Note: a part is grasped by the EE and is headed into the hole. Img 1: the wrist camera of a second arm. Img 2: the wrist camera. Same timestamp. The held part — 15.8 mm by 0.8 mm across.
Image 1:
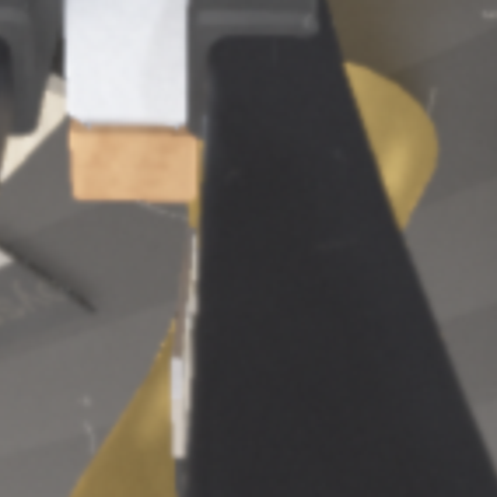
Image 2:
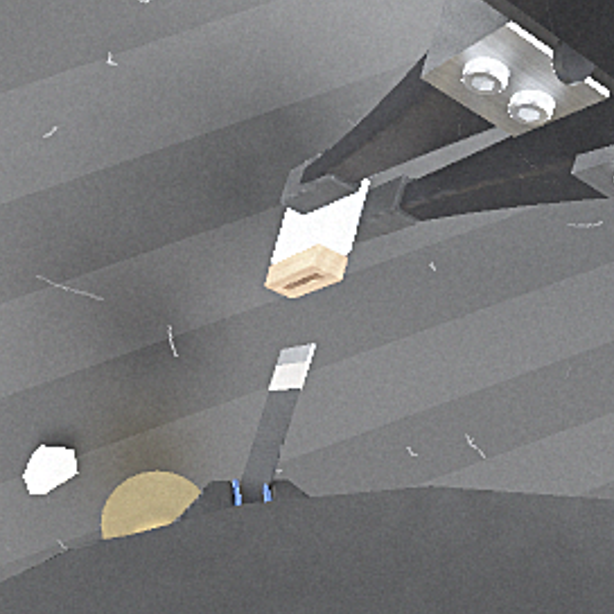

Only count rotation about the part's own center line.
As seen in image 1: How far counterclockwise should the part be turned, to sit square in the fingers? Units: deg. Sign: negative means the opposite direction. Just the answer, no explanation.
-21
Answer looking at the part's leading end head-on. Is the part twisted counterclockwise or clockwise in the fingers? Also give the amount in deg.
21 deg counterclockwise
